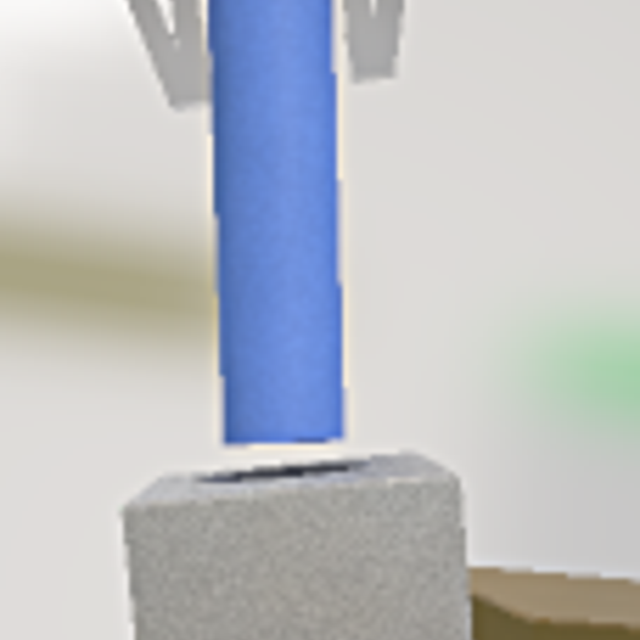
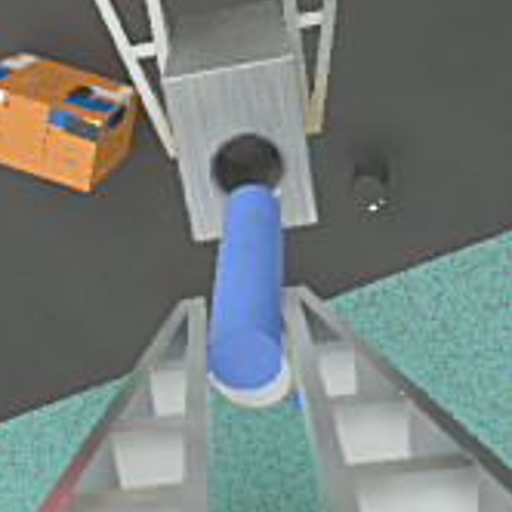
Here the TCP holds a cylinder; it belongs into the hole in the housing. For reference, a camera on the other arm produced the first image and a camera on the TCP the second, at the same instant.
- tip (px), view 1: [283, 443]
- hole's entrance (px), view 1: [279, 472]
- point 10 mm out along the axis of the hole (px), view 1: [268, 347]
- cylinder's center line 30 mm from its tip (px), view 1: [272, 80]
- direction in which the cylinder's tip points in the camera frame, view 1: [0.03, 0.99, 0.10]
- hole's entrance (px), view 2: [249, 171]
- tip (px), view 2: [252, 211]
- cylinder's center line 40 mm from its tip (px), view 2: [245, 337]
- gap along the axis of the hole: 2.1 mm
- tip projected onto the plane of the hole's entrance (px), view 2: [252, 206]
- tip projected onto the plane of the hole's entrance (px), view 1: [286, 467]

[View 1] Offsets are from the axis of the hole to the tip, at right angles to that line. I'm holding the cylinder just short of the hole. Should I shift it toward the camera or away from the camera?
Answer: I should shift it toward the camera.

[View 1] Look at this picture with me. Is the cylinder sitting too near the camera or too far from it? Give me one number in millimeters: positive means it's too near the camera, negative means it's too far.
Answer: -7.0 mm

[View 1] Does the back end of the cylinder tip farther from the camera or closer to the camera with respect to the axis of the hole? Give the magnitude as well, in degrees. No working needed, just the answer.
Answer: farther, 3 deg

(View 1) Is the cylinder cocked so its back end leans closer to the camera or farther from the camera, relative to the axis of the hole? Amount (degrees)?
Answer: farther, 3 deg

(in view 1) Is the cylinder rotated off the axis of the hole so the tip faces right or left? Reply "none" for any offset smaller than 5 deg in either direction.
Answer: none

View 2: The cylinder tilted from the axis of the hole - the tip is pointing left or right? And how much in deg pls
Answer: right, 3 deg

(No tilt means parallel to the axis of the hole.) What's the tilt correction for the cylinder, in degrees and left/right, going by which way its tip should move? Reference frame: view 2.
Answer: 3° left
